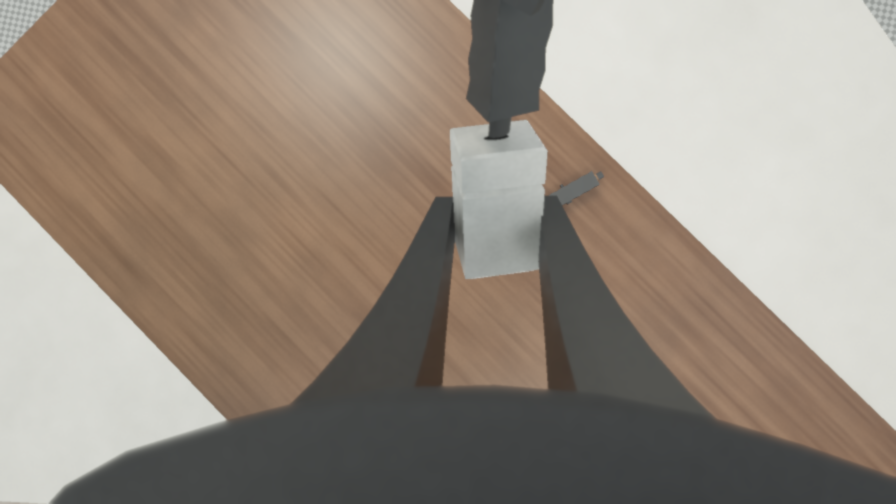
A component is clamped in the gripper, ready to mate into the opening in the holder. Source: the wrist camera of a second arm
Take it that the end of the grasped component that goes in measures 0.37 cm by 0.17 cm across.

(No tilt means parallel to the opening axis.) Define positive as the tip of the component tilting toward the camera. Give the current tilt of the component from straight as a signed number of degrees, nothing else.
-7
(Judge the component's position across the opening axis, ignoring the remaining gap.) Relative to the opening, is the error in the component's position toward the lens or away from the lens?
Toward the lens
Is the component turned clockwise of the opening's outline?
No.
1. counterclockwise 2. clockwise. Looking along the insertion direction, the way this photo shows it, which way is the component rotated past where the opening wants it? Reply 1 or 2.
1
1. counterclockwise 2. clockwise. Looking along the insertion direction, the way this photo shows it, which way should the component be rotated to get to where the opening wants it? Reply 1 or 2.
2
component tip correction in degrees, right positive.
5
